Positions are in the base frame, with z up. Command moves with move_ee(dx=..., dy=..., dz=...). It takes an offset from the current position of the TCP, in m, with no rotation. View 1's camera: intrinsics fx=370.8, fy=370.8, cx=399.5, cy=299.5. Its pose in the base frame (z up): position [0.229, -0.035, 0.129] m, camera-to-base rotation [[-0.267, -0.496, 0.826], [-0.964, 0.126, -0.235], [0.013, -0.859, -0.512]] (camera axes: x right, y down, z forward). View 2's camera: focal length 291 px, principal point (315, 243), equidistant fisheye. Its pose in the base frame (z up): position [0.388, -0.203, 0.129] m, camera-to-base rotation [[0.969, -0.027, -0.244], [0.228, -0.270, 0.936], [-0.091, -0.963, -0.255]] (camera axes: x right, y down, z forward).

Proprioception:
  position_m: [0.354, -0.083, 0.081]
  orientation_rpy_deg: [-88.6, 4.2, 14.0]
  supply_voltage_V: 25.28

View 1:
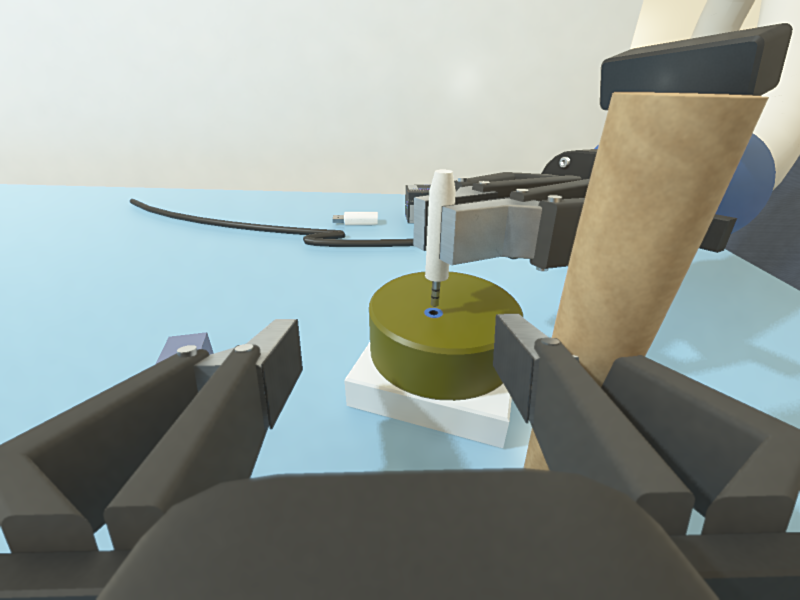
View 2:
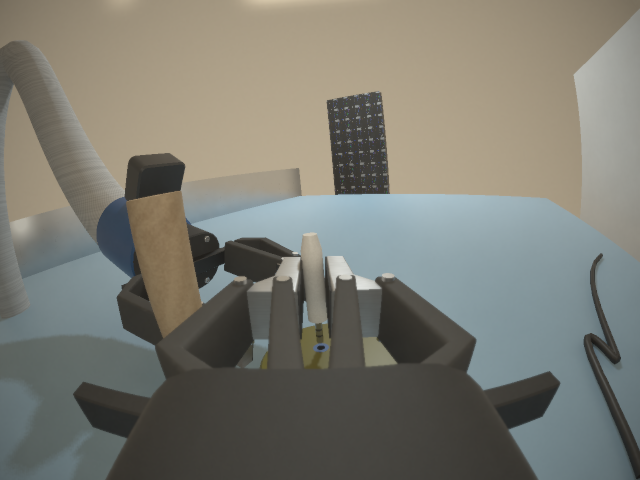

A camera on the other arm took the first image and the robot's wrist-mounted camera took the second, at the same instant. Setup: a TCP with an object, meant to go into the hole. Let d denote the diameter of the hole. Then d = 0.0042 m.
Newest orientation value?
[-88.6, 4.2, 14.0]

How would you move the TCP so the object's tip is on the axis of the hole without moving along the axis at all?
move_ee(dx=0.000, dy=0.000, dz=0.000)
